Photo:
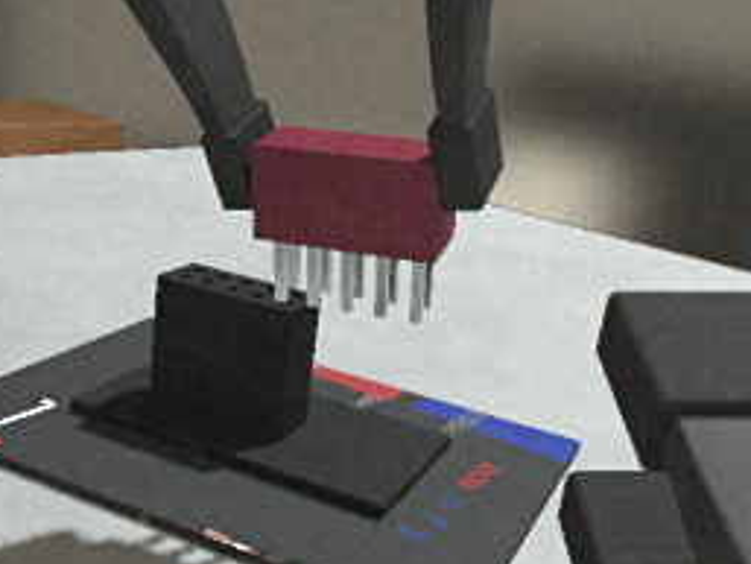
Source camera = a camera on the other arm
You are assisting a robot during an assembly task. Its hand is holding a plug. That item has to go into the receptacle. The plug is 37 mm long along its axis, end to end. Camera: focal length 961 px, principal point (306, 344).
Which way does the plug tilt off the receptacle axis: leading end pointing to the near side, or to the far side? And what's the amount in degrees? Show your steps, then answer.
If it were straight, the plug would be seen about 73° from end-on
It's seen about 65° from end-on
Its top leans 73 - 65 = 8° to the near side, so its leading end points to the far side
Answer: far side, 8°
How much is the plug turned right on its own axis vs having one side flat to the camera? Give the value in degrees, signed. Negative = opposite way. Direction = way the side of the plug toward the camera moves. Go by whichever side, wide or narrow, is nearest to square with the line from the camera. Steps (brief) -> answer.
Across its leading end, its midline runs from (283, 291) to (426, 314)
Square to the camera, that would run from (277, 301) to (428, 304)
So it's rolled about 18° left
Answer: -18
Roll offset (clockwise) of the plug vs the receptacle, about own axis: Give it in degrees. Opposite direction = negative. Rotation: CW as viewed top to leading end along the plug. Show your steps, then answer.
Across its leading end, its midline runs from (283, 291) to (426, 314)
Matched to the receptacle, that would run from (286, 288) to (423, 317)
So it's rolled about 7° counterclockwise
Answer: -7
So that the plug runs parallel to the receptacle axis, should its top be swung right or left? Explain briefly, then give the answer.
Leading end at (352, 302)
30 mm back along its center line: (355, 175)
If it were straight, that would be at (369, 172)
The difference has a component of 15.0 px left
At about 4.63 px/mm, that's 15.0 / 4.63 = 3.2 mm
Its top leans asin(3.2 / 30) = 6° that way, so its leading end points right
Answer: right
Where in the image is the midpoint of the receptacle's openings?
(238, 285)
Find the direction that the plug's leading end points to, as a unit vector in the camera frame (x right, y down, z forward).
[0.00, 0.89, 0.46]
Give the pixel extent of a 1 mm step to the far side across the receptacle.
1.1
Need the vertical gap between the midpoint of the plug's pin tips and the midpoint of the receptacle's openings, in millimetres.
13.5 mm
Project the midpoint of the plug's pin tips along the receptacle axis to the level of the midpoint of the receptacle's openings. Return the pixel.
(345, 357)
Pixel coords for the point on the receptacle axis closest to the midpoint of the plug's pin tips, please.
(242, 238)
